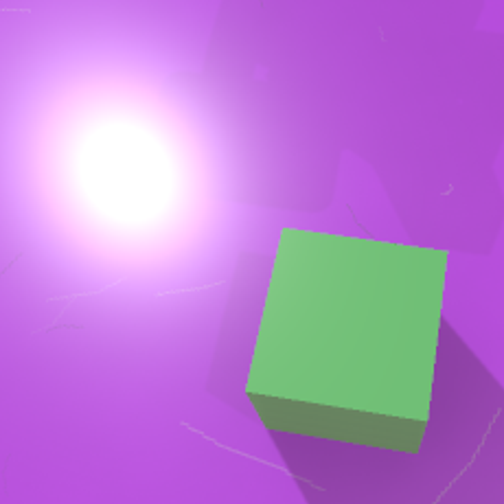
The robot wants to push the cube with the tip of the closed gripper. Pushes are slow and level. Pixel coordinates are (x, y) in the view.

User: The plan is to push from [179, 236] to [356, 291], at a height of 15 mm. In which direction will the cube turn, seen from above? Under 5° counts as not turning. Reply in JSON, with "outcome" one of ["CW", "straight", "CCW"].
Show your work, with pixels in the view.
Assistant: In the view, it goes mostly right.
The center of mass is at [352, 344]. Projected to the push's height, it's at [352, 351].
The push's line passes above the center of mass.
Pushing right, above the center of mass, turns it clockwise.
Answer: {"outcome": "CW"}
